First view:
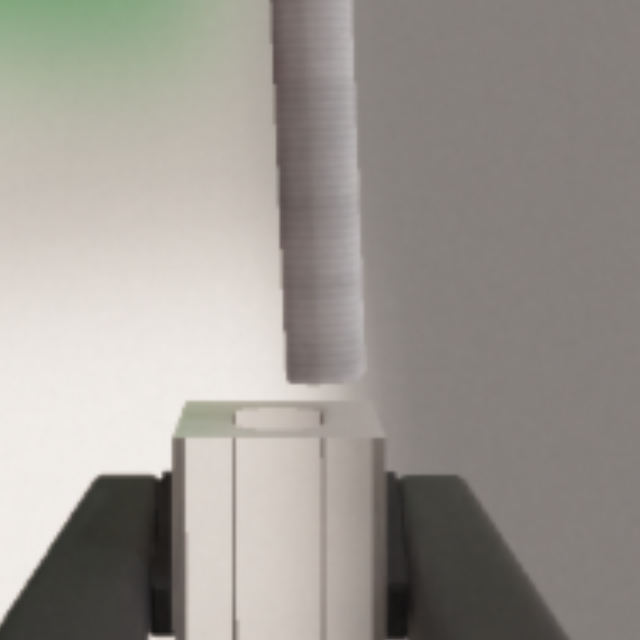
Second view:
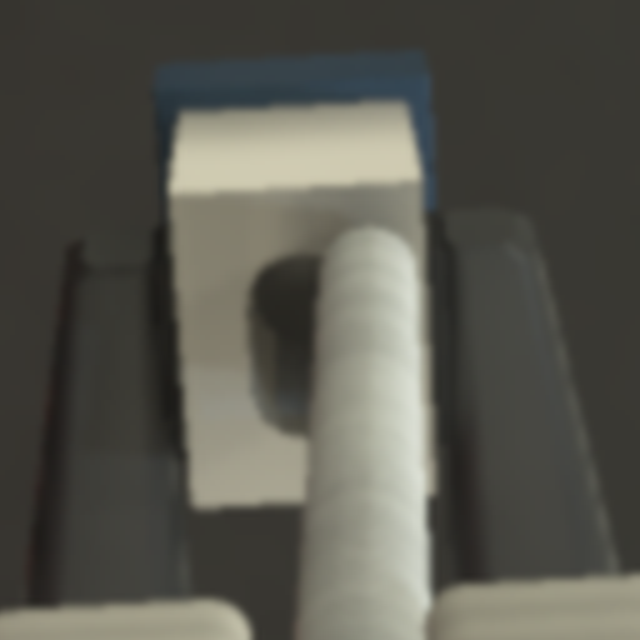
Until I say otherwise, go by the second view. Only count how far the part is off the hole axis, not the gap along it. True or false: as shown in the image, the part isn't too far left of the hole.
True
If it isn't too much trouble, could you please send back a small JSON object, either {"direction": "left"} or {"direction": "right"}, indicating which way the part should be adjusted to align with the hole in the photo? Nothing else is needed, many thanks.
{"direction": "left"}
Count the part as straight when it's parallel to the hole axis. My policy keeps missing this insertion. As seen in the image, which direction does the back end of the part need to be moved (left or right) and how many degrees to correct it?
Right, 2 degrees
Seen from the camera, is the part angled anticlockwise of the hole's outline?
No
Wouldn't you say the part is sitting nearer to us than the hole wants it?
Yes
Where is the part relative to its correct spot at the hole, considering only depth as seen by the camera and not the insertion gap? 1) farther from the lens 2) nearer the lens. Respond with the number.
2
